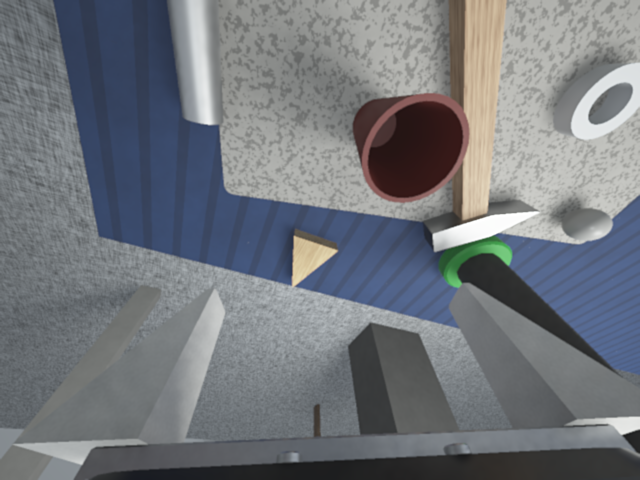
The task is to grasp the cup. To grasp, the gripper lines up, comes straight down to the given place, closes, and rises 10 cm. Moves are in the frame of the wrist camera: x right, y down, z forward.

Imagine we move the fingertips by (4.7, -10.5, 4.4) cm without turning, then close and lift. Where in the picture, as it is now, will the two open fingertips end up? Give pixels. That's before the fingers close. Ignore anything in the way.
(326, 115) and (485, 116)

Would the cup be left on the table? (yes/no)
no

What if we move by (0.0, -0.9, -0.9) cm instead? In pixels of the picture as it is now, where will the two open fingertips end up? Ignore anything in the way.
(210, 282) and (468, 277)

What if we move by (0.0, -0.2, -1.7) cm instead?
(198, 308) and (480, 301)

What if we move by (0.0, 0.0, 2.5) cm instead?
(241, 287) and (427, 283)

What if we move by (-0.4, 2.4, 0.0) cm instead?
(211, 354) and (446, 347)

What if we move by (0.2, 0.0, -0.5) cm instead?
(218, 303) and (466, 298)

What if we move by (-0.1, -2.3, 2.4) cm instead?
(238, 245) and (426, 242)
